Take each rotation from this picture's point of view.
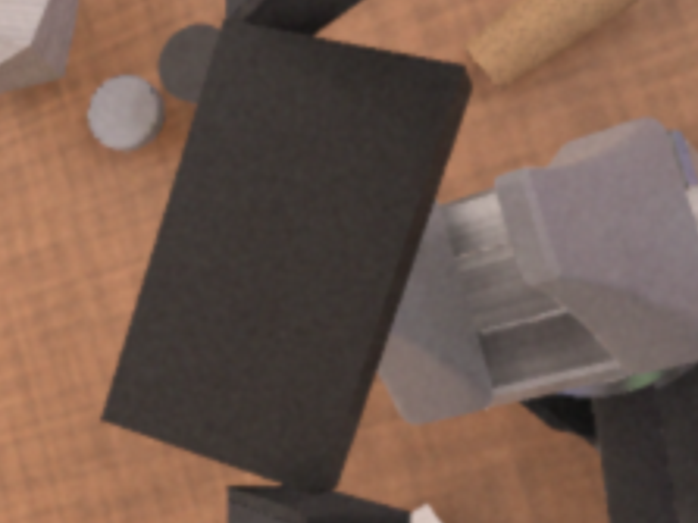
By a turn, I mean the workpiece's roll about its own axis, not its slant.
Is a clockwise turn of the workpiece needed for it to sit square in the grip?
no
